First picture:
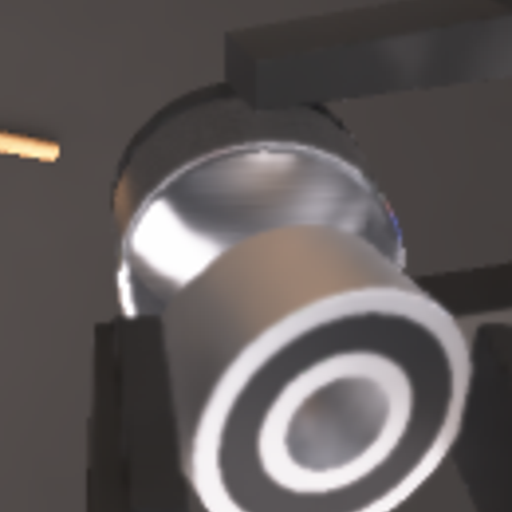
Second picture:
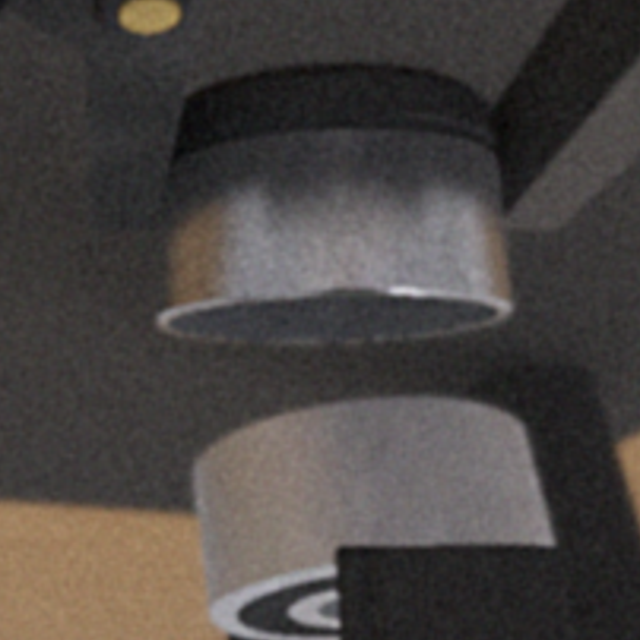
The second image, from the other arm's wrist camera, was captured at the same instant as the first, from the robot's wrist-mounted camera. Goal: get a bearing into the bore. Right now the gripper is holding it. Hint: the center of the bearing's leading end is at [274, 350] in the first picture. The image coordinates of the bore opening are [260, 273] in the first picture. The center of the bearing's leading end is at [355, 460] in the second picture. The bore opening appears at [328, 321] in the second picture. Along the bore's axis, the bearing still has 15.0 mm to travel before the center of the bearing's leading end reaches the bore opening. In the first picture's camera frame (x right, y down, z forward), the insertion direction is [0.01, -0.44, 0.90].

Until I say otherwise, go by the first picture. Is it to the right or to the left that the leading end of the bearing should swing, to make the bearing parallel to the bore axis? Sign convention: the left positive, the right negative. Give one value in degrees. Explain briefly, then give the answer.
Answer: Leading end at [274, 350]
10 mm back along its center line: [314, 397]
If it were straight, that would be at [288, 398]
The difference has a component of 25.2 px to the right
At about 8.8 px/mm, that's 25.2 / 8.8 = 2.9 mm
Its back end leans asin(2.9 / 10) = 17° that way, so its leading end points to the left
Answer: -17
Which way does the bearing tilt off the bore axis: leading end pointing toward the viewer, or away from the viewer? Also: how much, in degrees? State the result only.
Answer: 7 degrees toward
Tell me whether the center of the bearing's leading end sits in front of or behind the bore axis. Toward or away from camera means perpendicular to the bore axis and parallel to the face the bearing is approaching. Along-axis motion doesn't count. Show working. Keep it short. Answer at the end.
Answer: The first picture: leading end at [274, 350], bore at [260, 273]
The second picture: leading end at [355, 460], bore at [328, 321]
Let g be the gap along the axis, d the offset away from the first picture's camera, and s the offset to the right in the first picture
s ≈ -0.9 mm
In the first picture it looks 9.4 mm out along the axis: 0.52 g + 0.86 d = 9.4
In the second picture it looks 14.9 mm out along the axis: 0.99 g - 0.14 s = 14.9
Solving: g = 14.9 mm, d = 1.9 mm
Answer: behind
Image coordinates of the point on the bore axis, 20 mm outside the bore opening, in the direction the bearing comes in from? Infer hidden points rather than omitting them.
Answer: [285, 358]
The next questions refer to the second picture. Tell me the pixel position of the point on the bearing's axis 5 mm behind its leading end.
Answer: [364, 505]
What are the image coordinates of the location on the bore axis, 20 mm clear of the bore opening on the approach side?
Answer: [339, 508]
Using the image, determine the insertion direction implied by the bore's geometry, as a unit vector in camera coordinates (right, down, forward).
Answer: [0.00, -0.97, 0.24]
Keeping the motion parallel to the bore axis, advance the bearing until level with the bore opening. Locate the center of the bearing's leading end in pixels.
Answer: [346, 322]
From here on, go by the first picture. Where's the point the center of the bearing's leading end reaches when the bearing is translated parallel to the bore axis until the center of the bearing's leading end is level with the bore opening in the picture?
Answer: [257, 288]
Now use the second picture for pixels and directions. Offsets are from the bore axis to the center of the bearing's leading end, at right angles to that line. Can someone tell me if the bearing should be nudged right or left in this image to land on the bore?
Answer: It should be nudged left.
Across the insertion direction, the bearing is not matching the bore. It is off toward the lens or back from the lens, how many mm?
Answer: Back from the lens, 0.9 mm.
